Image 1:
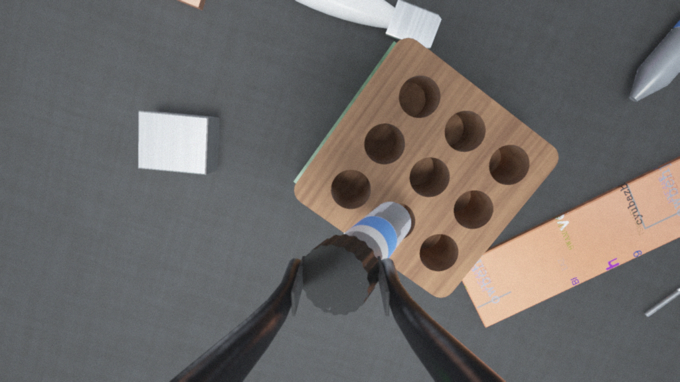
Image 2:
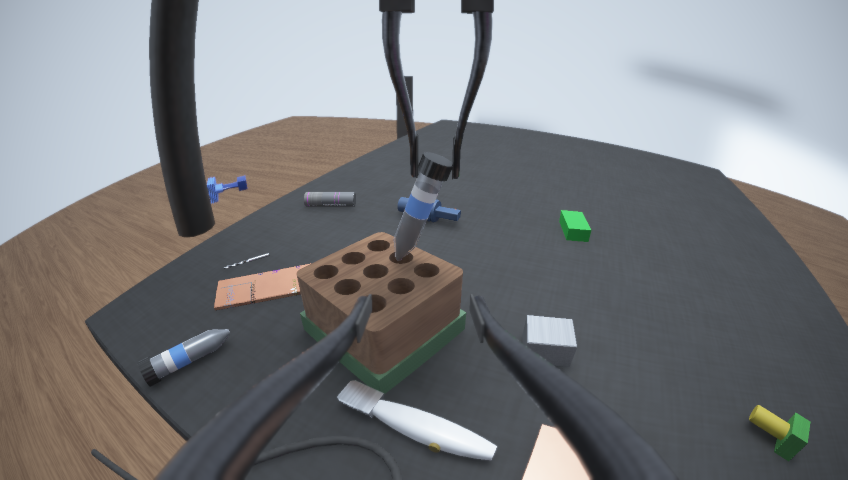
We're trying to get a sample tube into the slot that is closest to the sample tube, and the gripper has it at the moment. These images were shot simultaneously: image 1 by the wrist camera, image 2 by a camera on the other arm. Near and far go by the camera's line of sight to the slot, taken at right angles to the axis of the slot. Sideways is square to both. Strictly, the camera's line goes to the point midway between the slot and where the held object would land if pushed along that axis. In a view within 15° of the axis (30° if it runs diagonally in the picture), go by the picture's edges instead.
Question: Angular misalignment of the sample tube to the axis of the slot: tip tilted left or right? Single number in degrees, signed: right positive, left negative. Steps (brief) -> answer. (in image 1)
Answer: Tip at (399, 212)
50 mm back along its center line: (362, 250)
If it were straight, that would be at (420, 249)
The difference has a component of 51.6 px left
At about 3.25 px/mm, that's 51.6 / 3.25 = 15.9 mm
Its rear end leans asin(15.9 / 50) = 19° that way, so its tip points right
=> 19

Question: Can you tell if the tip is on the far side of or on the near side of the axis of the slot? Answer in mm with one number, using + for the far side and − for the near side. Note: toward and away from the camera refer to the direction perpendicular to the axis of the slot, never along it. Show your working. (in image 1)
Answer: Image 1: tip at (399, 212), slot at (395, 221)
Image 2: tip at (398, 259), slot at (401, 257)
Let g be the gap along the axis, d the offset away from image 1's camera, and s the offset to the right in image 1
s ≈ 3.2 mm
In image 1 it looks -2.7 mm out along the axis: 0.27 g + 0.96 d - 0.03 s = -2.7
In image 2 it looks -1.3 mm out along the axis: 0.85 g + 0.51 d - 0.16 s = -1.3
Solving: g = 0.8 mm, d = -2.9 mm
=> -2.9
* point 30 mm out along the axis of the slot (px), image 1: (405, 242)
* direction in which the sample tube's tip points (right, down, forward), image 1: [0.35, -0.19, 0.92]
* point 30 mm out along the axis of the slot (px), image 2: (400, 217)
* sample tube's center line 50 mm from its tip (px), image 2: (423, 194)
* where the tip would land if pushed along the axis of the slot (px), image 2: (398, 260)
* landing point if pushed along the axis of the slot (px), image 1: (399, 212)

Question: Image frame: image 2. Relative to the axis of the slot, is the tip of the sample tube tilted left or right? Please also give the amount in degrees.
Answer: left, 20°

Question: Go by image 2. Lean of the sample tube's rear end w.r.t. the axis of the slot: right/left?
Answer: right
